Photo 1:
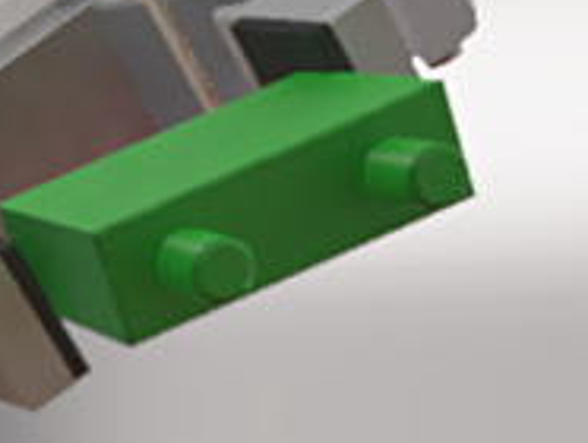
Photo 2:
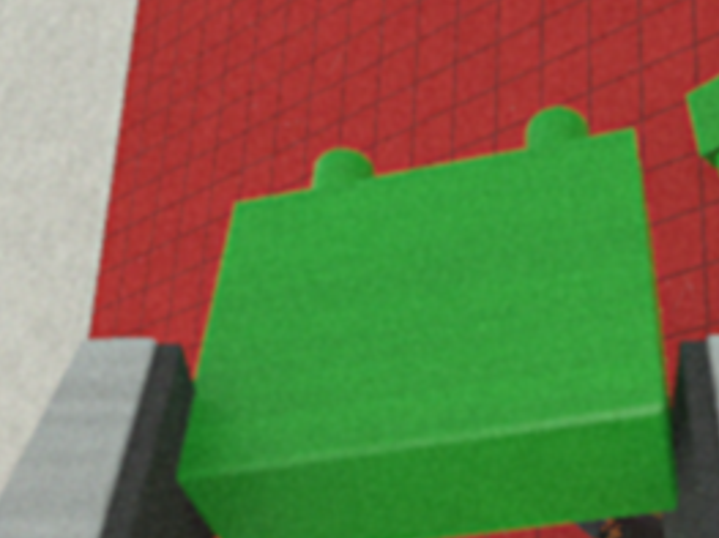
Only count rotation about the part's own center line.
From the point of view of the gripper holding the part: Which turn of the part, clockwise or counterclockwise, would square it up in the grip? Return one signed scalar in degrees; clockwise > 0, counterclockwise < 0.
12
